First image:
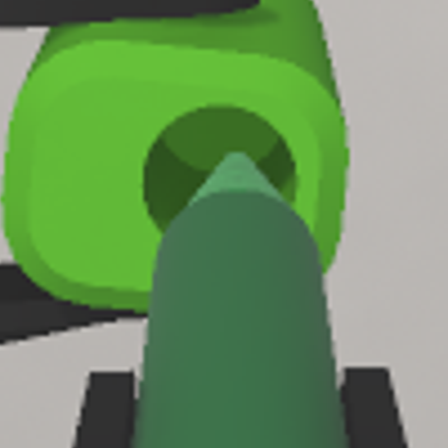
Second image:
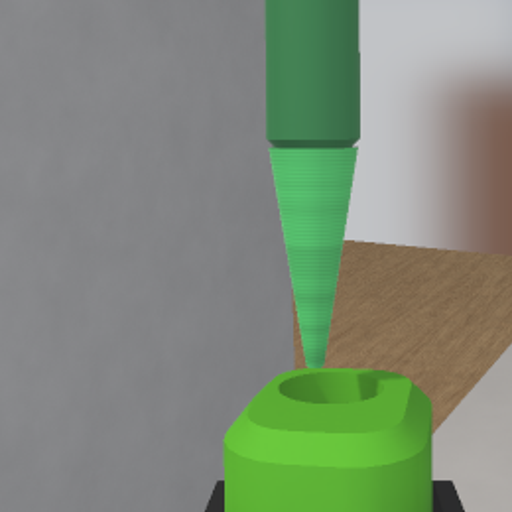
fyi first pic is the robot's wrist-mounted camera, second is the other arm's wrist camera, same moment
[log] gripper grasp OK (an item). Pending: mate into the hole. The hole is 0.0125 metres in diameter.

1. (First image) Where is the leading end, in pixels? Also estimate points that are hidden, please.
(236, 164)
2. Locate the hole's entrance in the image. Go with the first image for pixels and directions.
(219, 182)
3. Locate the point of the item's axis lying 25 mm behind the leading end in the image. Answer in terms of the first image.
(237, 263)
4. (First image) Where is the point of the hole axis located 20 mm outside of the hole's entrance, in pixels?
(218, 259)
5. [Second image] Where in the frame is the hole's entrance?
(331, 387)
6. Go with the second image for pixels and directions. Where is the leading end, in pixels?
(315, 365)
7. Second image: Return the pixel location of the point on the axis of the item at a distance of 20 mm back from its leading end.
(313, 198)
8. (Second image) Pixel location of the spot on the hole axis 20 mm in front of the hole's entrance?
(330, 217)
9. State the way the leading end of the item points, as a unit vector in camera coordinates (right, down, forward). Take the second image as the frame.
[0.01, 1.00, 0.04]
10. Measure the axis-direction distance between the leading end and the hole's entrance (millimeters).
2
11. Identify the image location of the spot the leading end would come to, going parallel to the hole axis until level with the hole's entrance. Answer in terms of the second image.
(315, 383)
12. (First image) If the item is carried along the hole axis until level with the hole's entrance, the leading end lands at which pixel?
(236, 157)
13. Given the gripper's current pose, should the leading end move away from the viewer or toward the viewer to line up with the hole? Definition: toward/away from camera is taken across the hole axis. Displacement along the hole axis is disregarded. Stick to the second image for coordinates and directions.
Toward
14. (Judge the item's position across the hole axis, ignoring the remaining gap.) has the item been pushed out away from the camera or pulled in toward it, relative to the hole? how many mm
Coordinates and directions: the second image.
pushed out away from the camera, 1 mm
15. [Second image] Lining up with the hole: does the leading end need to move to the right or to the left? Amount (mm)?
2 mm right
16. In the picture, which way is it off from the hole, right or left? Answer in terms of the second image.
left
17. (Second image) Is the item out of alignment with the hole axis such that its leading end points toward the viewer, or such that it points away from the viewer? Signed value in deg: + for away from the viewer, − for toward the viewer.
0
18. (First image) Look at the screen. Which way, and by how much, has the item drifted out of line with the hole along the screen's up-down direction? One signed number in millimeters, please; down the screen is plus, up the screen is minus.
-2 mm
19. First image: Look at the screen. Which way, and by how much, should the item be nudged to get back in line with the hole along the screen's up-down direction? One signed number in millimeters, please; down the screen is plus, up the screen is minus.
+2 mm
